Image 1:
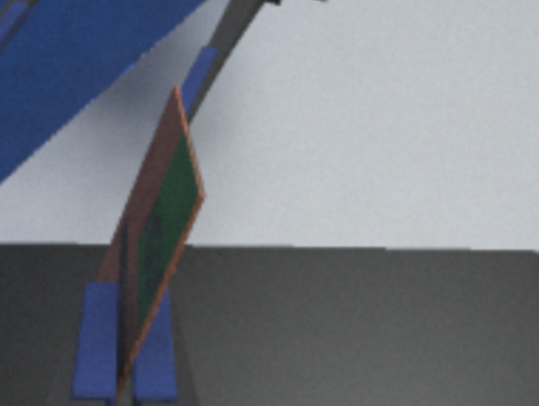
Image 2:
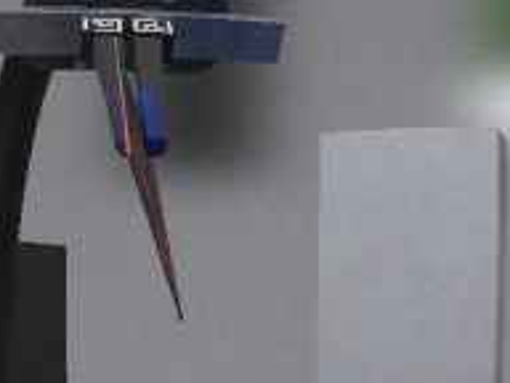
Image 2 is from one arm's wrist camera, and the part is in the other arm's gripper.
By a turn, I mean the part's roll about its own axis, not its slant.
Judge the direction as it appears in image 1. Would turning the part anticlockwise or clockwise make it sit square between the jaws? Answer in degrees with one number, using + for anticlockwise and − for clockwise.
20
